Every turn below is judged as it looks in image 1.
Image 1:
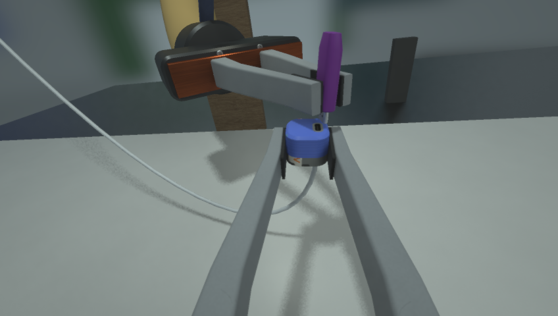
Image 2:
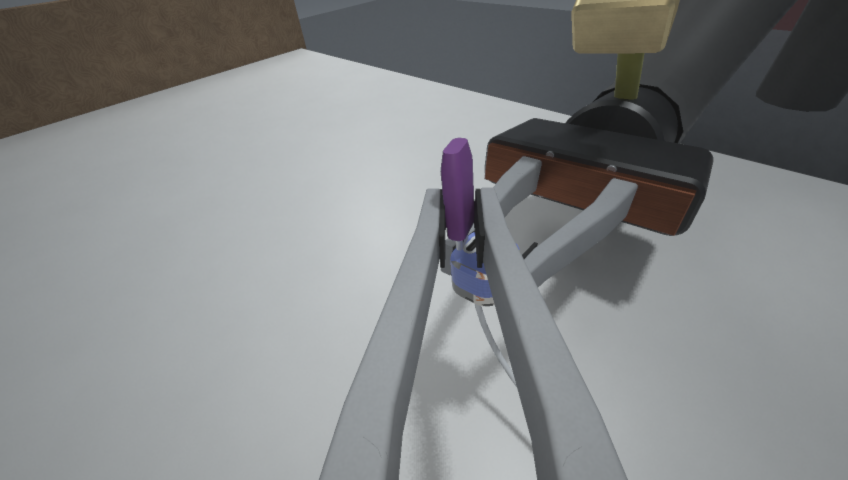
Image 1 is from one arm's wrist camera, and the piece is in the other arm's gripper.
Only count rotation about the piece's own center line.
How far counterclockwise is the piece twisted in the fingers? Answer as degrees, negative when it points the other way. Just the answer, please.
-21.1
